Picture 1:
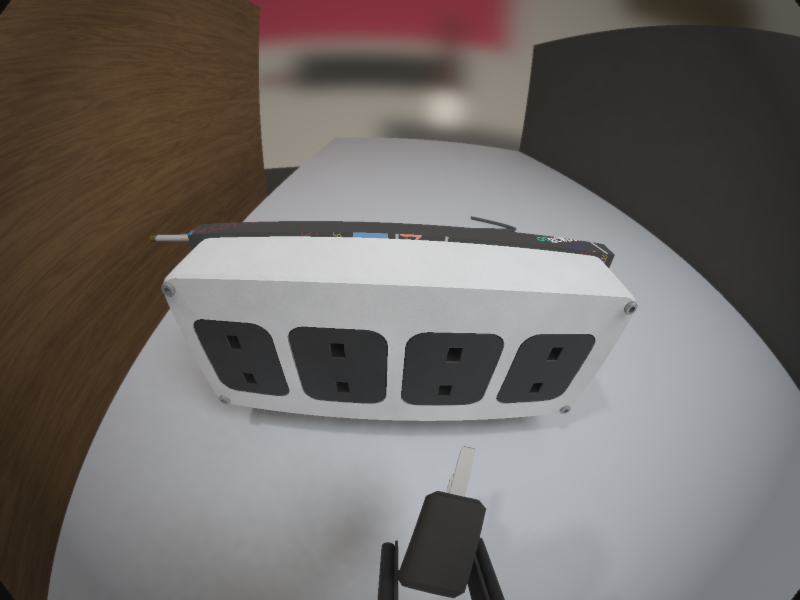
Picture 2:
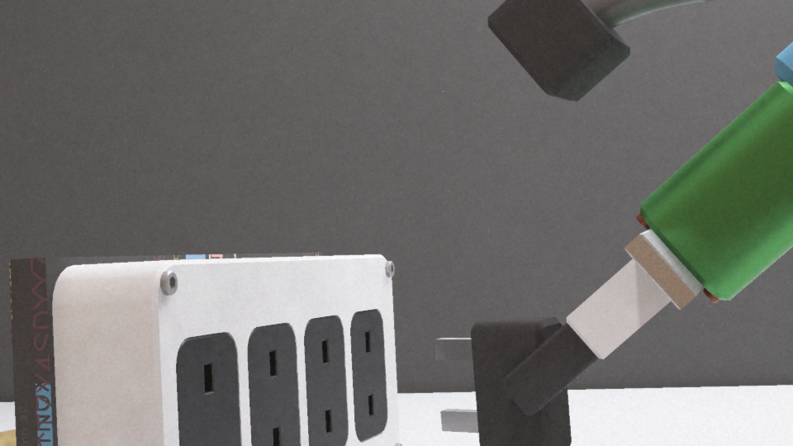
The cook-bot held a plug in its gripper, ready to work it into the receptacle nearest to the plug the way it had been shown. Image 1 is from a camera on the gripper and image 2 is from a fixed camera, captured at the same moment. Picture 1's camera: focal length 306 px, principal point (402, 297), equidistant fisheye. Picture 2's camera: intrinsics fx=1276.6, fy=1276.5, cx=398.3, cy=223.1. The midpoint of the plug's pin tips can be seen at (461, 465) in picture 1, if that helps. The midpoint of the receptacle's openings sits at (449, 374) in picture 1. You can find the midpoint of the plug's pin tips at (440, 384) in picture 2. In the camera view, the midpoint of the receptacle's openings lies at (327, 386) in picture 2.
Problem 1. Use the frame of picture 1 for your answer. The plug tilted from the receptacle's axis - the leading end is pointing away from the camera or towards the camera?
Away
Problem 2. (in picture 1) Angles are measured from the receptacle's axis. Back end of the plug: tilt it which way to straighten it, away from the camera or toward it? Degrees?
Away from the camera, 4.7°
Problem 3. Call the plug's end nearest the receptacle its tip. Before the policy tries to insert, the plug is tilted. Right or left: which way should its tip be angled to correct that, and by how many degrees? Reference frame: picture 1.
Left, 18.2 degrees
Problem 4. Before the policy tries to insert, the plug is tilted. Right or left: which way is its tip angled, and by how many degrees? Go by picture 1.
Right, 18.2 degrees
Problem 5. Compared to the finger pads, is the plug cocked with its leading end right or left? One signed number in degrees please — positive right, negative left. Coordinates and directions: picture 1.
+18.9
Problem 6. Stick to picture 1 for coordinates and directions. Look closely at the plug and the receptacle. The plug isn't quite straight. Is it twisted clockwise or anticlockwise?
anticlockwise
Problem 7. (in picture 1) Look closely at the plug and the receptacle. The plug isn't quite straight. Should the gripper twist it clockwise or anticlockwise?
clockwise
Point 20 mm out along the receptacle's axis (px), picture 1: (455, 419)
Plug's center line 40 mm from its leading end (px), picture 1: (424, 588)
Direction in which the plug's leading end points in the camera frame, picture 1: [0.31, -0.56, 0.77]
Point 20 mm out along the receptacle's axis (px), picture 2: (387, 385)
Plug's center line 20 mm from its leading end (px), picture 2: (496, 385)
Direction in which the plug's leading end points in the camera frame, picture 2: [-0.80, 0.06, 0.59]
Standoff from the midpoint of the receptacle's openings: 37 mm
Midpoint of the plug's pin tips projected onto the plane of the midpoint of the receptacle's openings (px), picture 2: (327, 386)
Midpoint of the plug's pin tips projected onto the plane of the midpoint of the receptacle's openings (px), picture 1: (449, 374)
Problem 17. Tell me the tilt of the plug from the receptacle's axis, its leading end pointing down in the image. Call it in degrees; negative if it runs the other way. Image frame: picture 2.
-2.0
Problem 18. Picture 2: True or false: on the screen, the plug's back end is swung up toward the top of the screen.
False
